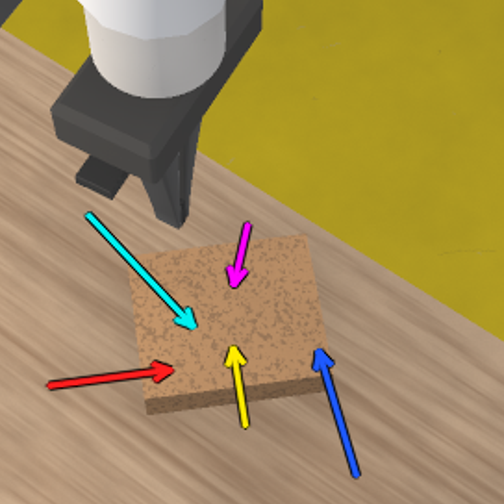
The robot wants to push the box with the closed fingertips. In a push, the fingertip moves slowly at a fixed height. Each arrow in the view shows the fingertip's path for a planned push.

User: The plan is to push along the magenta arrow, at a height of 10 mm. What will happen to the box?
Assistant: It slides along with almost no turn.
